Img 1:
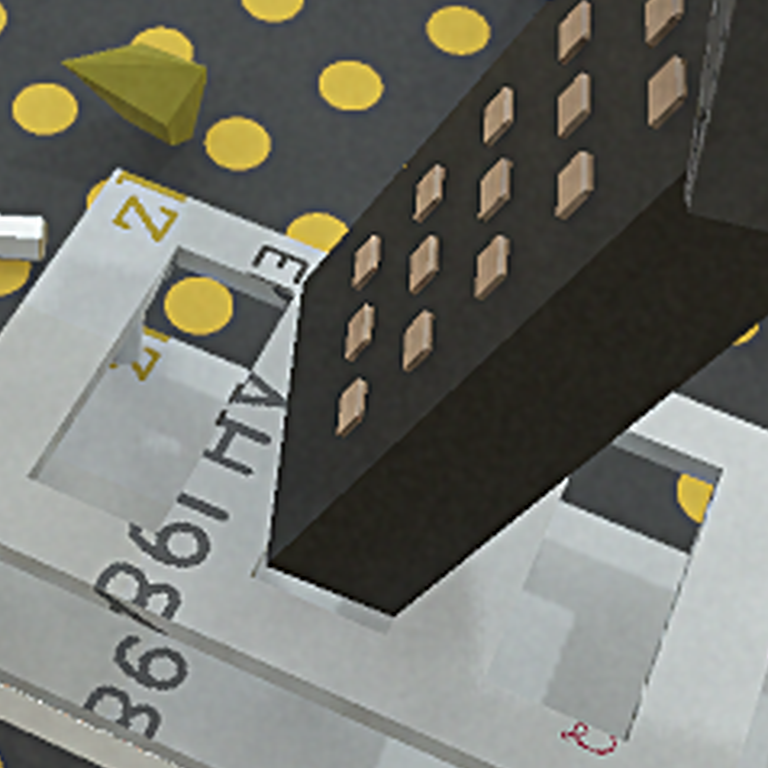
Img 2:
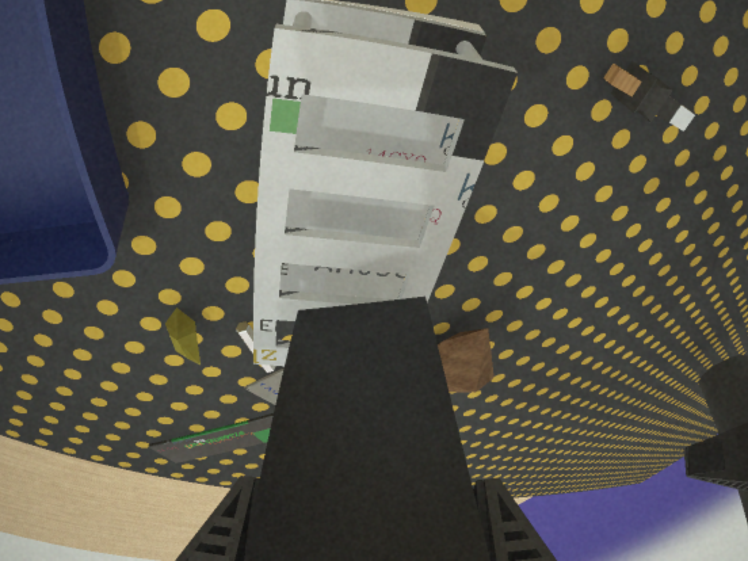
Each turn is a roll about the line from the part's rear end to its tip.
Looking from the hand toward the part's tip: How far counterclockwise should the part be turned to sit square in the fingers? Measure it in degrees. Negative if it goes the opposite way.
-4.6

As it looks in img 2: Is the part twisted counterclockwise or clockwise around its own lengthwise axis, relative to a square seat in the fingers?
counterclockwise
